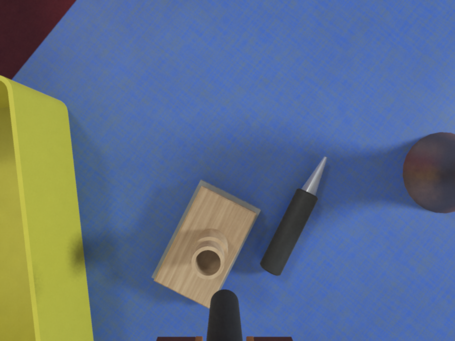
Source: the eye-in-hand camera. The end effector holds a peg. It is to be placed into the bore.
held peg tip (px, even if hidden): (224, 302)
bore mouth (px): (207, 262)
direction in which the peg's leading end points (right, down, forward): [0.00, 0.00, 1.00]
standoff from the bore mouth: 43 mm
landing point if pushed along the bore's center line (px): (224, 263)
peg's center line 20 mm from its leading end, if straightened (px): (224, 332)
